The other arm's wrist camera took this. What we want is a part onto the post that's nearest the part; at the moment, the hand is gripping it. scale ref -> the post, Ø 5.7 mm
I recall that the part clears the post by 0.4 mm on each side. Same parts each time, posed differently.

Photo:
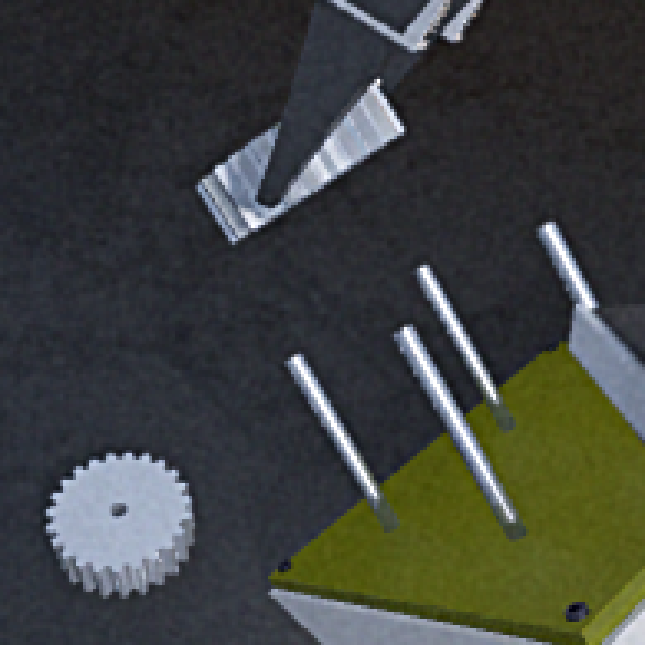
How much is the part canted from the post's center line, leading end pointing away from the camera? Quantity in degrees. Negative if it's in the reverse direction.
-2
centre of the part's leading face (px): (316, 188)
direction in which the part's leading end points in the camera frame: [0.54, 0.83, 0.10]

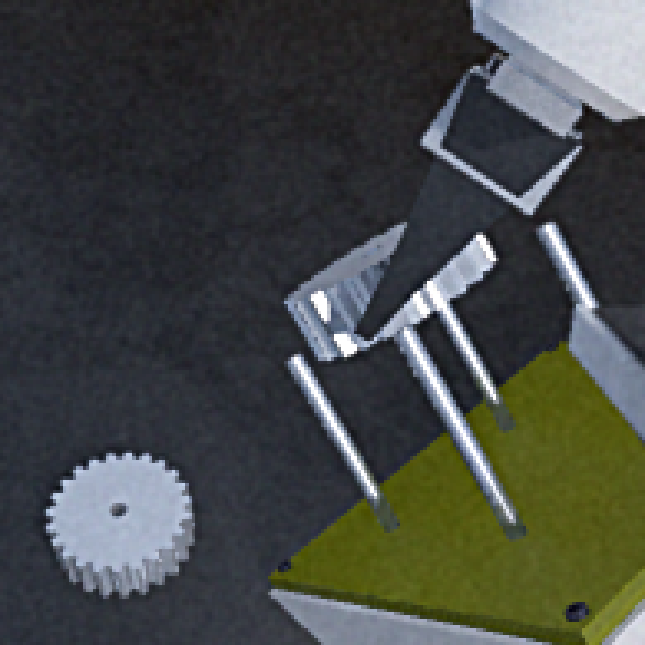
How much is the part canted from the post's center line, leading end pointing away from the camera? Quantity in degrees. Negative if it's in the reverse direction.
+1
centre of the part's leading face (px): (403, 307)
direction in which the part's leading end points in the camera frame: [0.52, 0.84, 0.16]

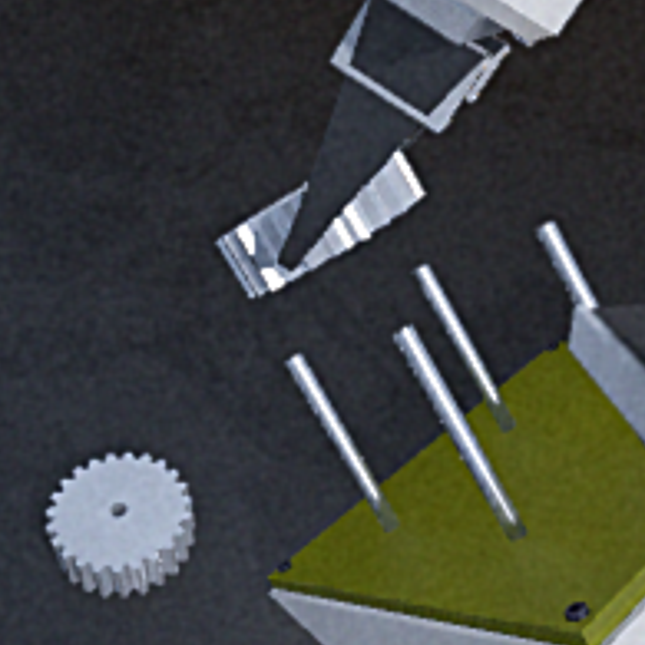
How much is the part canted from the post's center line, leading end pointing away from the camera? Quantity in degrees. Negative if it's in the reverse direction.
0
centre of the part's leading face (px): (334, 245)
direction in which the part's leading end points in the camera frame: [0.52, 0.84, 0.15]

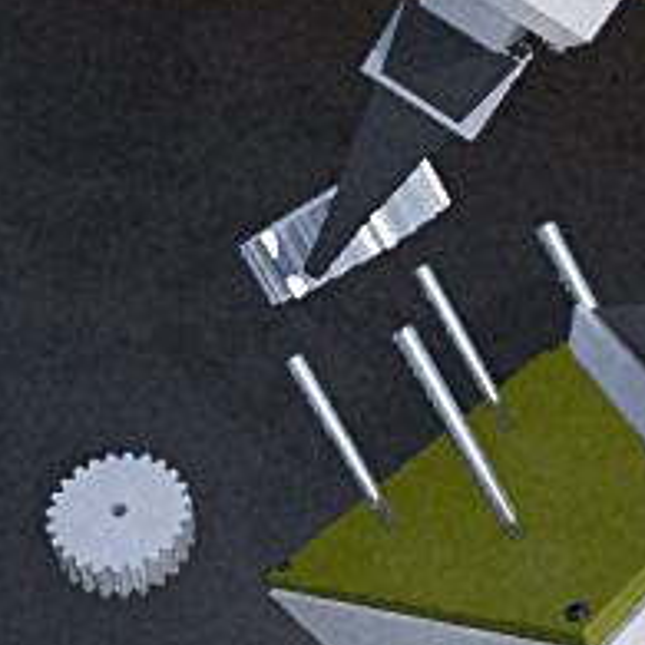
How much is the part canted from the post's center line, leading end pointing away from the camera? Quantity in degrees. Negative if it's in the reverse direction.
0
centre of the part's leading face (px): (357, 252)
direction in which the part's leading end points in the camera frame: [0.51, 0.85, 0.14]

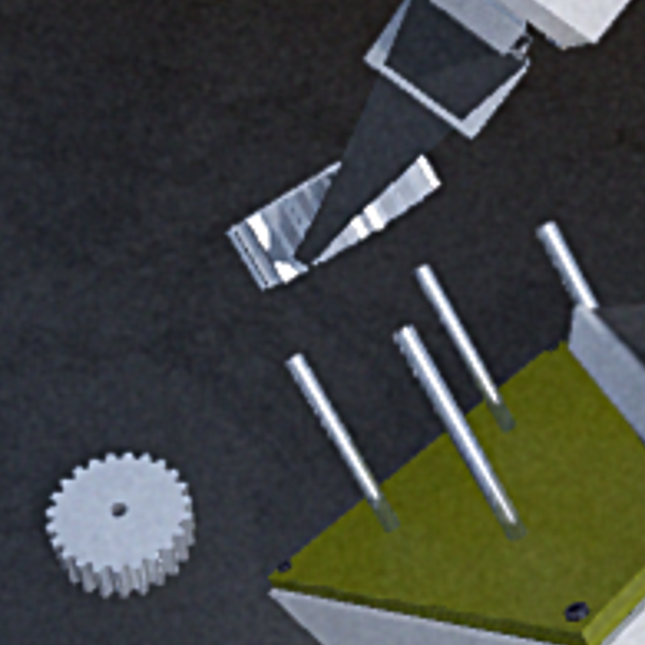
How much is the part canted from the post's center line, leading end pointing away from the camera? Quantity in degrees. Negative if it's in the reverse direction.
0
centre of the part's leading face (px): (347, 236)
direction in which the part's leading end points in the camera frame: [0.52, 0.84, 0.15]

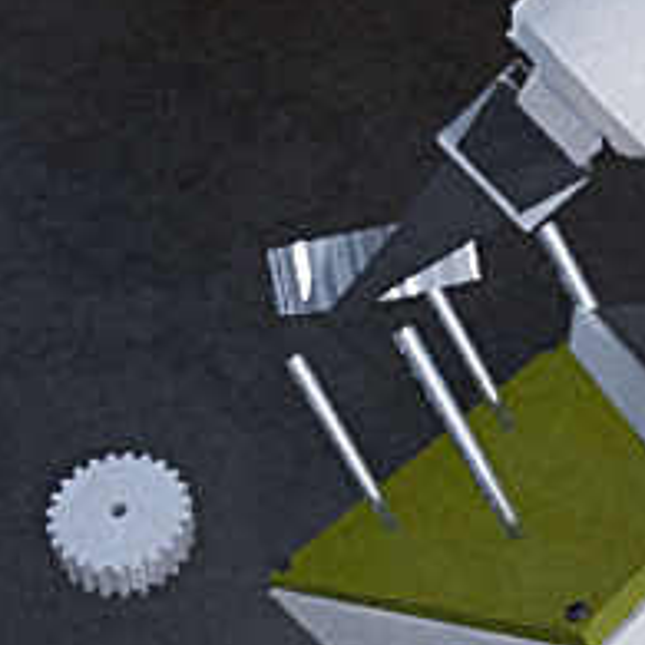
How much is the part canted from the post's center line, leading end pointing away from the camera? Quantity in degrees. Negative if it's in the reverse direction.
-5
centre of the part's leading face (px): (376, 295)
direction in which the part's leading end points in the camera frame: [0.19, 0.97, 0.11]

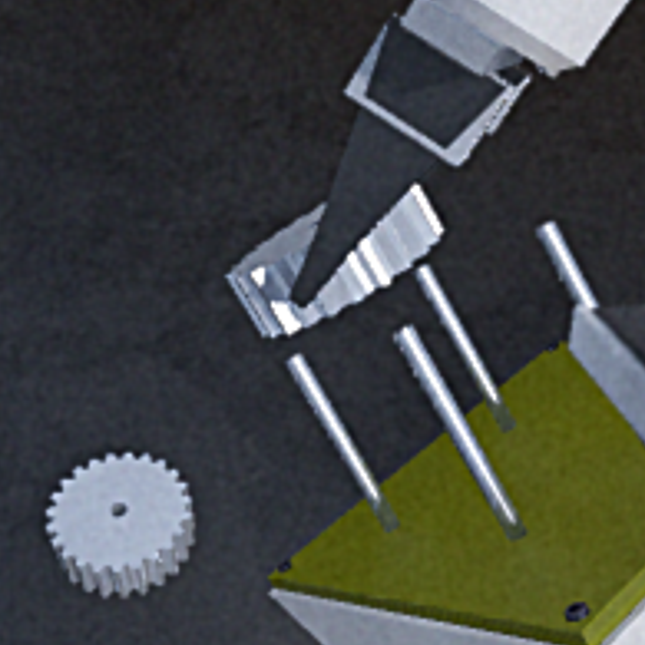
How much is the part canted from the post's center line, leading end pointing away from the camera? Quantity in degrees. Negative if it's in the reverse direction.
+5
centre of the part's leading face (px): (348, 280)
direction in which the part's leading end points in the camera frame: [0.52, 0.82, 0.22]

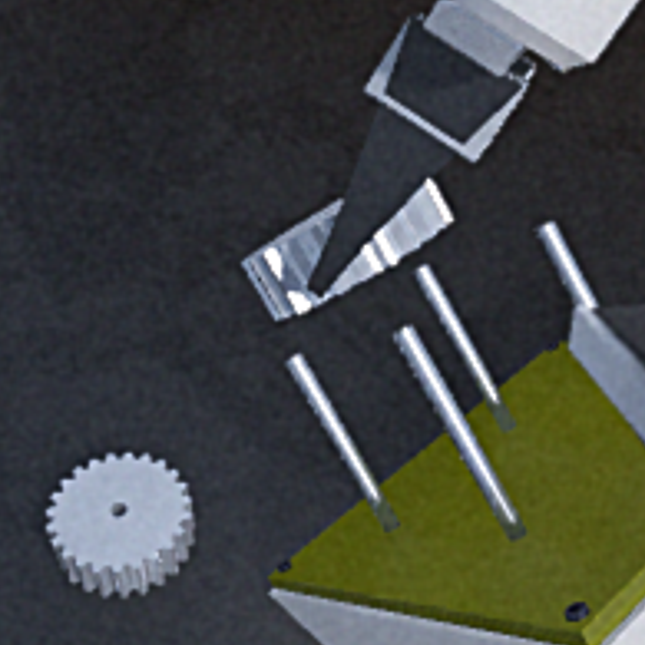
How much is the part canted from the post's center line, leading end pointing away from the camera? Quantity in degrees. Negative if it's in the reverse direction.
0
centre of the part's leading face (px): (360, 268)
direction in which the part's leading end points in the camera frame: [0.51, 0.85, 0.14]
